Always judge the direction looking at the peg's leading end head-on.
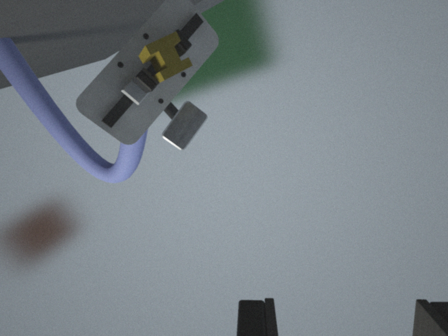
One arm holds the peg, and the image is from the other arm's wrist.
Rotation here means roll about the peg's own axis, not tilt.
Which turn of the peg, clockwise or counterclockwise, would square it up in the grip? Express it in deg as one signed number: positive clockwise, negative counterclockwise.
-20
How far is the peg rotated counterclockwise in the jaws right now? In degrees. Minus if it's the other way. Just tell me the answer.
-20
